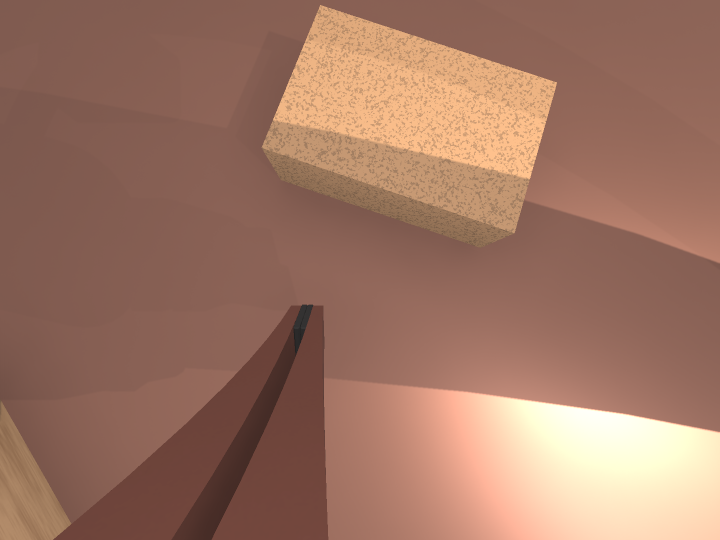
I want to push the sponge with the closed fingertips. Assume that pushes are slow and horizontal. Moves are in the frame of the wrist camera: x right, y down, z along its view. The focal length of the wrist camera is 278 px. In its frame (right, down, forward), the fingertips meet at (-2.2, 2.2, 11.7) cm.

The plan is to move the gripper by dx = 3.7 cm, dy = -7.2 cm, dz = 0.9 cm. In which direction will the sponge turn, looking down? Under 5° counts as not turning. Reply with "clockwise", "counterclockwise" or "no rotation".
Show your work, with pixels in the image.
The push goes from (308, 322) to (393, 159).
In the image, it goes mostly up.
The center of mass is at (406, 135). Projected to the push's height, it's at (408, 128).
The push's line passes through the center of mass.
Pushing up, through the center of mass, slides it with almost no turn.
Answer: no rotation
